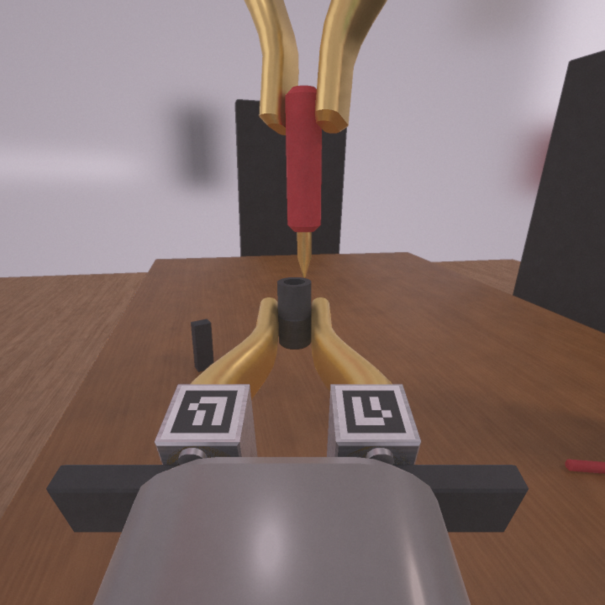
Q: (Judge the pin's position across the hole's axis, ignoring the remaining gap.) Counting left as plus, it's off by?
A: -3.5 mm
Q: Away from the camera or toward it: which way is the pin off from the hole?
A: toward
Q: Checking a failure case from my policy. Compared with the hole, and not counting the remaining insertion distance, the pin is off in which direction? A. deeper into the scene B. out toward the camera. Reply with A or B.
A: B
